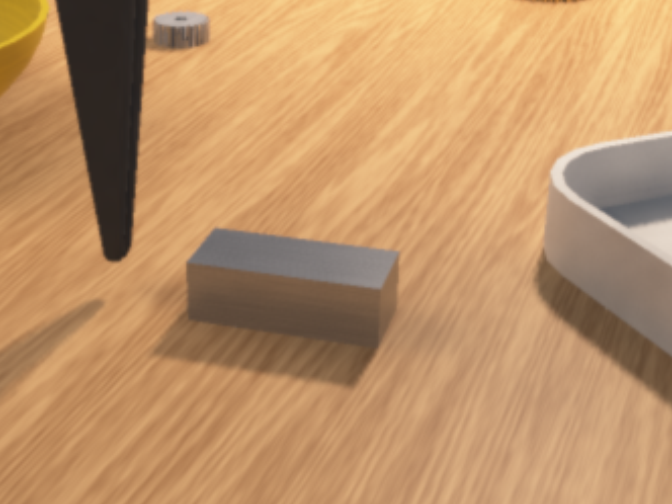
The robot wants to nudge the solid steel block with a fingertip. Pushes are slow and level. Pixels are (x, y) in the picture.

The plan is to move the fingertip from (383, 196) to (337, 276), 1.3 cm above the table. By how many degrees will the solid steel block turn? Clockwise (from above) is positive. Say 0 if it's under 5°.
25
